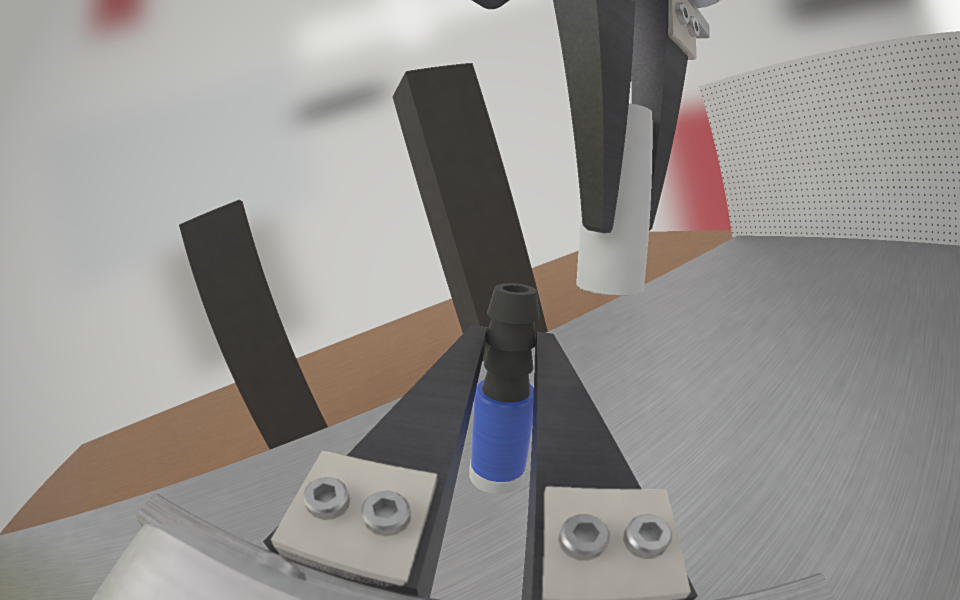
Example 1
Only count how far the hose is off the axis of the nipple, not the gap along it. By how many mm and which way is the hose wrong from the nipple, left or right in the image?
21.9 mm right
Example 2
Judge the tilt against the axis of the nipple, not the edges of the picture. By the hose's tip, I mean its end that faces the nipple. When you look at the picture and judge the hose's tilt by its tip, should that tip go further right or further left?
The tip should go further left.
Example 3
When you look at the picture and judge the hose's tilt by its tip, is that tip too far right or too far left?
The tip is too far right.
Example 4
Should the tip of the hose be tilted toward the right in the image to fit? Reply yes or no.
no
